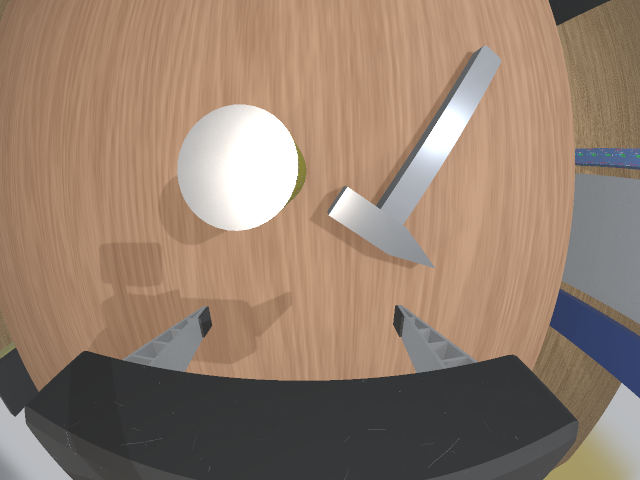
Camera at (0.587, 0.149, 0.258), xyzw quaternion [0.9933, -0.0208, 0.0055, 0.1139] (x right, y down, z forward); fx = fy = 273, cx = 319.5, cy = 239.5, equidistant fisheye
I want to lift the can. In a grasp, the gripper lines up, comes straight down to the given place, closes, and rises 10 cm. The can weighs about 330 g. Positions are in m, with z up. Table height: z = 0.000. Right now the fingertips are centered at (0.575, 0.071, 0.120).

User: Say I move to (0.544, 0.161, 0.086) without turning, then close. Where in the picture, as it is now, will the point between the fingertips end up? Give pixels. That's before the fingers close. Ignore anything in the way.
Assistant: (246, 162)

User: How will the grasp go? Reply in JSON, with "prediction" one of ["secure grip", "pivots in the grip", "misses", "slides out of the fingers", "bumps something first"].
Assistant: {"prediction": "secure grip"}

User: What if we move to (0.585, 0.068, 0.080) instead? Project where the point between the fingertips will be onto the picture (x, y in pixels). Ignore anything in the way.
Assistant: (317, 293)

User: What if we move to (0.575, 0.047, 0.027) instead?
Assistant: (307, 291)

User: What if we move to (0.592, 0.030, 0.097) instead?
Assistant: (329, 350)

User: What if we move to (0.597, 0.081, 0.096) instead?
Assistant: (335, 285)

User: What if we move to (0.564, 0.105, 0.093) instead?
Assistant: (280, 249)

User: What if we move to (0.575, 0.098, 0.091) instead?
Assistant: (300, 259)

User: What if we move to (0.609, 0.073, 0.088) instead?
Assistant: (352, 290)

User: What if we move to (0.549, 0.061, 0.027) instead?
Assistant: (277, 278)
